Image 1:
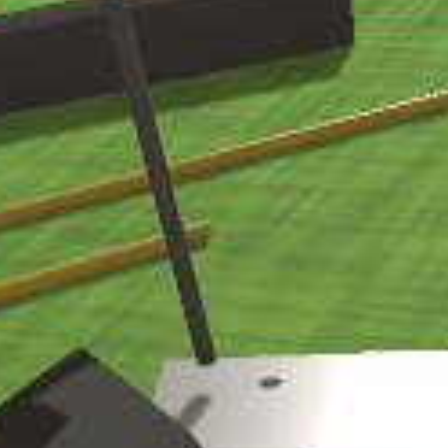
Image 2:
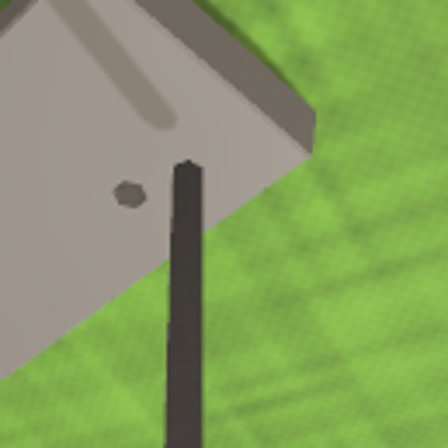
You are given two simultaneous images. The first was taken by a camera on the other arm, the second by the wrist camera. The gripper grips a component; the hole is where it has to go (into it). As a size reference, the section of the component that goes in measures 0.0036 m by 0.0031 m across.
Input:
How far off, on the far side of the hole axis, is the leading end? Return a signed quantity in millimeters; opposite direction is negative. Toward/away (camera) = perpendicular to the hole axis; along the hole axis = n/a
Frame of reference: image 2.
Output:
-8
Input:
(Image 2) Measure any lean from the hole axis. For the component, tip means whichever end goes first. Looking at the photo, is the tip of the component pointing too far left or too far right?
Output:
It's pointing too far left.
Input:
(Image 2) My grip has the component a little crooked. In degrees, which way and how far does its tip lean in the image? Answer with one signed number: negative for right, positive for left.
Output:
6.6°
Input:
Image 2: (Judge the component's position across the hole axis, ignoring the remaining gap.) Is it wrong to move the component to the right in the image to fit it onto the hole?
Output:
Yes
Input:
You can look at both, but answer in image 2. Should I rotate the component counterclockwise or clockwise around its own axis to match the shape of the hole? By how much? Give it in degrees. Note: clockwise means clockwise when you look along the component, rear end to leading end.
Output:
Hard to tell from this view: probably between 0.0° and 34.0° counterclockwise. I'd look again from closer, or from another side.
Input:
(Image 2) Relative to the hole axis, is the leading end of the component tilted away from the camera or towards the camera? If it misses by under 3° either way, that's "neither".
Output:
away
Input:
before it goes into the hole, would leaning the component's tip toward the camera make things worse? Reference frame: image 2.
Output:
no
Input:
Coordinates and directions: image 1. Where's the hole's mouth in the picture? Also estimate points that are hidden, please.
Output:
(270, 382)
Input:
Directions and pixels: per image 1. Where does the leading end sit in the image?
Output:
(207, 362)
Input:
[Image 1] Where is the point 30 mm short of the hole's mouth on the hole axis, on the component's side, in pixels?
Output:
(255, 209)
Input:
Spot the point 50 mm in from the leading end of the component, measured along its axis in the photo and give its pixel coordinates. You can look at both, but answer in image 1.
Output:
(129, 63)
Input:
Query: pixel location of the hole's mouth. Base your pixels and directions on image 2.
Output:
(130, 194)
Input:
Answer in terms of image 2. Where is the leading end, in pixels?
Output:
(187, 172)
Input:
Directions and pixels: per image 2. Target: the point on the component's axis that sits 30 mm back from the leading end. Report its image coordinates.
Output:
(184, 369)
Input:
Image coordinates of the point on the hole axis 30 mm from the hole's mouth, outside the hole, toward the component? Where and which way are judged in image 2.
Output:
(74, 396)
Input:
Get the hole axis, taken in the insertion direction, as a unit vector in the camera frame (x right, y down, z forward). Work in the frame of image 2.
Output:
[0.10, -0.69, 0.71]
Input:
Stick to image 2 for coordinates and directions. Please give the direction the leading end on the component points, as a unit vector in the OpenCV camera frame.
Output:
[-0.03, -0.64, 0.77]
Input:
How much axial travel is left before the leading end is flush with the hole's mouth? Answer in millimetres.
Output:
4 mm
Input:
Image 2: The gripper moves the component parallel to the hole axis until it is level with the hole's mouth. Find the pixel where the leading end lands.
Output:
(192, 151)
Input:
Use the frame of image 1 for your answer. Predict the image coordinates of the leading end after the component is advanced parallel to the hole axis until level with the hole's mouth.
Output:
(209, 383)
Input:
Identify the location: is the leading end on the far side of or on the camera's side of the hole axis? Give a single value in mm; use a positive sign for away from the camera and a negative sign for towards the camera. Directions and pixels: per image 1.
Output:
+2
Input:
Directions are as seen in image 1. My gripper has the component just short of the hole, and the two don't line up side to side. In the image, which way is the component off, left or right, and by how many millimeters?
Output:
Left, 10 mm
